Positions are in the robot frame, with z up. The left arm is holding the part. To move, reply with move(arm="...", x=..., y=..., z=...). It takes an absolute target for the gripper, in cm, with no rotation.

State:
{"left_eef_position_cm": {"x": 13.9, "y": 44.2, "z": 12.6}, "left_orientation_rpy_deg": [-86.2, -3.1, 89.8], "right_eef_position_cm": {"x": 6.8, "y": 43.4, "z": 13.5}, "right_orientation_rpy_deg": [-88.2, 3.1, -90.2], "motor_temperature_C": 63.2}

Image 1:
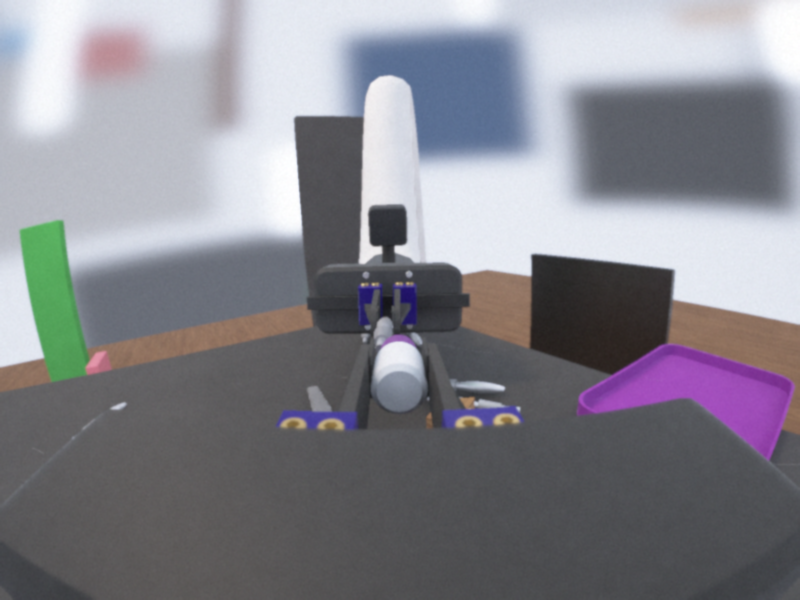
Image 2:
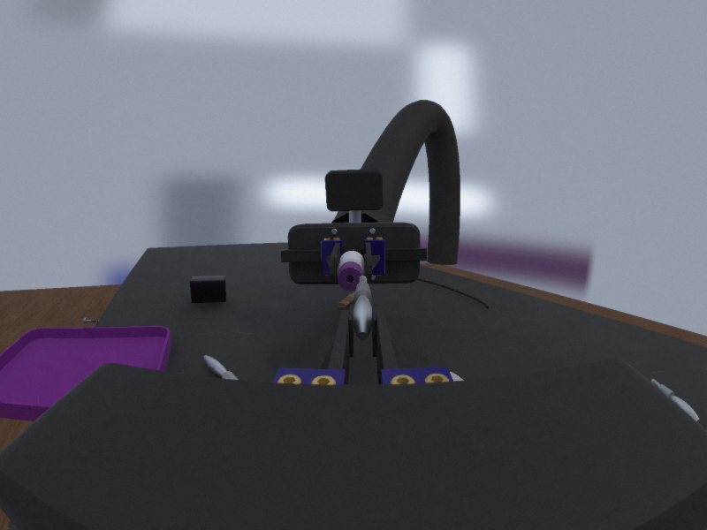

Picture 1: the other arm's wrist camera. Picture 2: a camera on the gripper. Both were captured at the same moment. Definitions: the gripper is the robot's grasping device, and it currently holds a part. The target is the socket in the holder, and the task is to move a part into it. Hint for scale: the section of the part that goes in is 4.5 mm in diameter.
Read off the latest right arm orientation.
[-88.2, 3.1, -90.2]
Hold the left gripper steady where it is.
move(arm="left", x=13.9, y=44.2, z=12.6)
